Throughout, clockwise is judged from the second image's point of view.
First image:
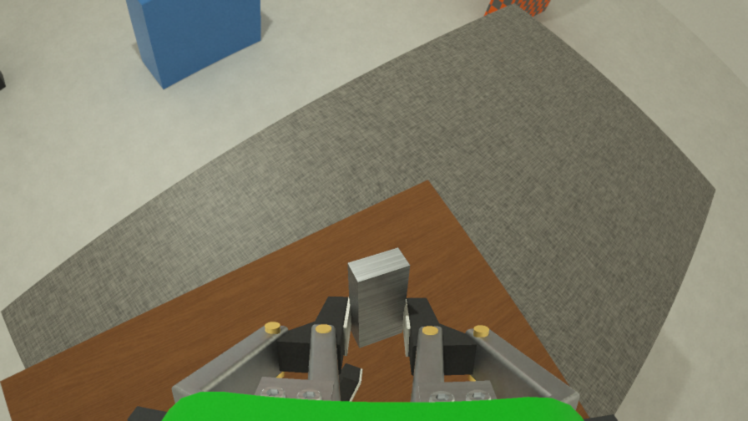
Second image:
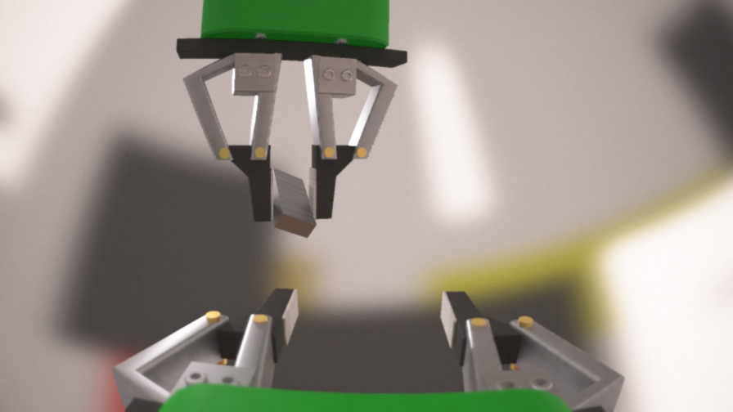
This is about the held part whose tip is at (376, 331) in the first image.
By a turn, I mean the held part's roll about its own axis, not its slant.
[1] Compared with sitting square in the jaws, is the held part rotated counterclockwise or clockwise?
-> clockwise
